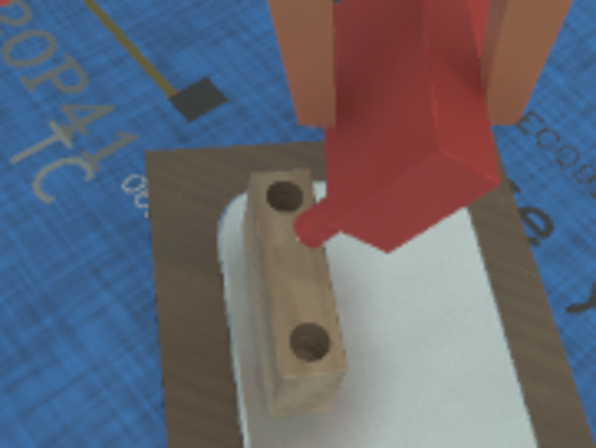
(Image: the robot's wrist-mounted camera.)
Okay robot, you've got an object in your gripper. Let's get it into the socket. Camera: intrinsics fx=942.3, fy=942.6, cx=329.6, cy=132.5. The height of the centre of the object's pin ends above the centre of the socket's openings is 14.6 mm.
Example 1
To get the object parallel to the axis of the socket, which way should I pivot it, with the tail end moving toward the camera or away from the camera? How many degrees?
12° toward
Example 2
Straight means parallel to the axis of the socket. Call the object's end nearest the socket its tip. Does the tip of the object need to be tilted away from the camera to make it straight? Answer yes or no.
yes
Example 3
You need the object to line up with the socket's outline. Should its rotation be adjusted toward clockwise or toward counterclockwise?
It should be adjusted toward counterclockwise.
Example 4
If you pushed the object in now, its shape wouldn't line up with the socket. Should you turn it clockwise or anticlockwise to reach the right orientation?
Turn it anticlockwise.
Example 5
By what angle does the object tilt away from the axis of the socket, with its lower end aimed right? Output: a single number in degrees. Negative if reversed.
-30
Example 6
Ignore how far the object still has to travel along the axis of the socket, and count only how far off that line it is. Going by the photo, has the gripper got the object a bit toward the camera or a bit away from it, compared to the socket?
A bit away from the camera, 13.4 mm.
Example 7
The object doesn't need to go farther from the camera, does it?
No, it doesn't.
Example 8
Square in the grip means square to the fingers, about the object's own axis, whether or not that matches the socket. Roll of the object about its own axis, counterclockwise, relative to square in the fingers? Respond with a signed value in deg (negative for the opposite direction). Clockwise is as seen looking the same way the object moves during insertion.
3
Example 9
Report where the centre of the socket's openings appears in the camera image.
(296, 265)
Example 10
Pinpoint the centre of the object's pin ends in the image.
(305, 163)
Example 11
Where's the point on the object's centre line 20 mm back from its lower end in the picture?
(377, 108)
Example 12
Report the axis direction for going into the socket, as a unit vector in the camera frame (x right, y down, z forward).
[-0.16, 0.57, 0.80]
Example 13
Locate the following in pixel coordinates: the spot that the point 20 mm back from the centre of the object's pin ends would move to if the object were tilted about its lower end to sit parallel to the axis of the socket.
(321, 99)
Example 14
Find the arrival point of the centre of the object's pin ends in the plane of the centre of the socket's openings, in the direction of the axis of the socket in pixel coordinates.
(295, 203)
